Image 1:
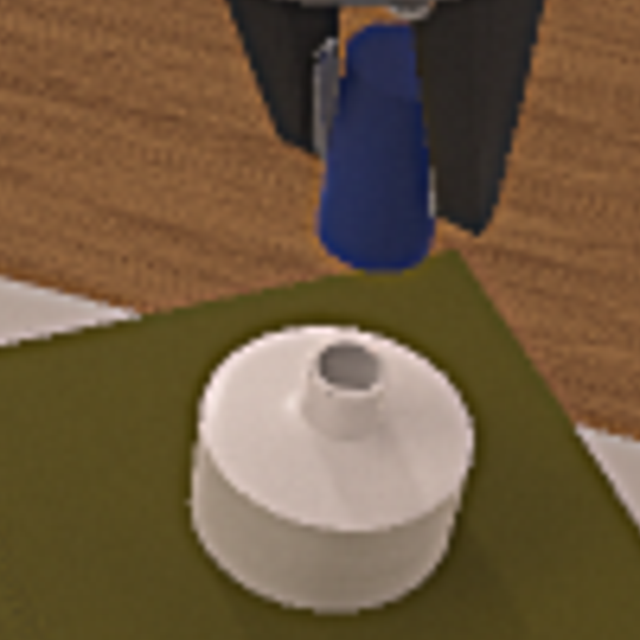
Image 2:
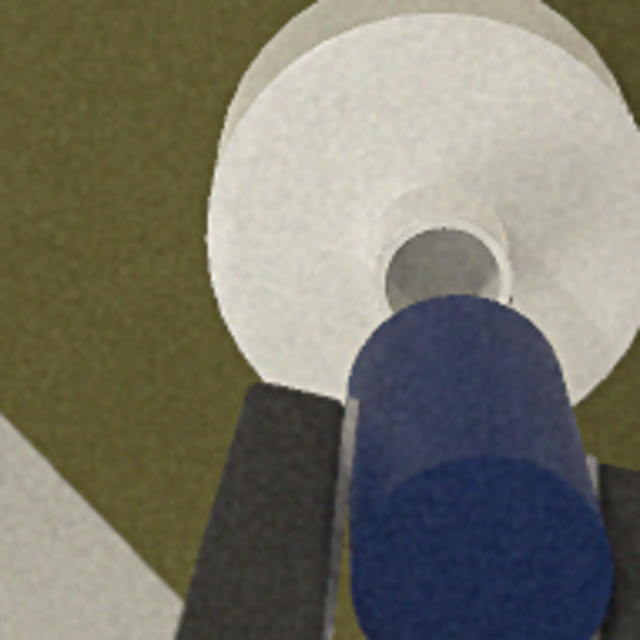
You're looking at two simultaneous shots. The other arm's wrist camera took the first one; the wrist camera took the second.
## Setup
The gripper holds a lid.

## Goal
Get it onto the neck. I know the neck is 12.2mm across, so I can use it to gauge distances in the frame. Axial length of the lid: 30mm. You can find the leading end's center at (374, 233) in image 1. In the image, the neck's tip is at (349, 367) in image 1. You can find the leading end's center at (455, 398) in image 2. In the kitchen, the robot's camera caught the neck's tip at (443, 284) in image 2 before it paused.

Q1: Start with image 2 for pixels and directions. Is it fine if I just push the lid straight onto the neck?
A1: Yes. It's lined up and straight, so push it straight on.
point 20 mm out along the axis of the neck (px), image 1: (369, 267)
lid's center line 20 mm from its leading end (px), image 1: (396, 120)
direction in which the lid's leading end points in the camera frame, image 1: [-0.06, 0.71, 0.70]
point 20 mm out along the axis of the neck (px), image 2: (455, 368)
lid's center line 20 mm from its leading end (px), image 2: (472, 510)
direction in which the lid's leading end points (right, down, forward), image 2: [-0.10, -0.29, 0.95]
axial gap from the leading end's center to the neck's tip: 26 mm
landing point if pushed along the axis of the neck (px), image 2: (440, 283)
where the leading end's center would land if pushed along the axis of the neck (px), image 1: (348, 366)
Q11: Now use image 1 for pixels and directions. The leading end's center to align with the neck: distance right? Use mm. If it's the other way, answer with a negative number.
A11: 0
